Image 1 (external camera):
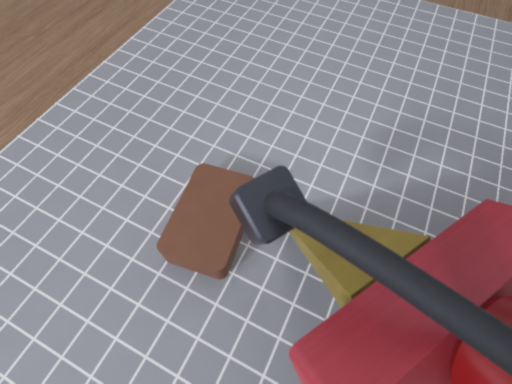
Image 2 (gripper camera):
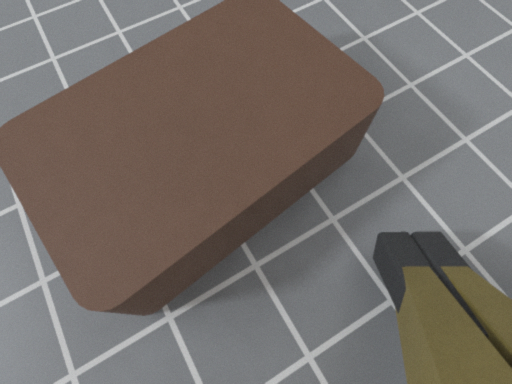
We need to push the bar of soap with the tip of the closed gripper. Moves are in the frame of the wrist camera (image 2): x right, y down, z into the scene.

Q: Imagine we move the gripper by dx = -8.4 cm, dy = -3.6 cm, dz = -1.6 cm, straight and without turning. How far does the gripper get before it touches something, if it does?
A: About 3.0 cm
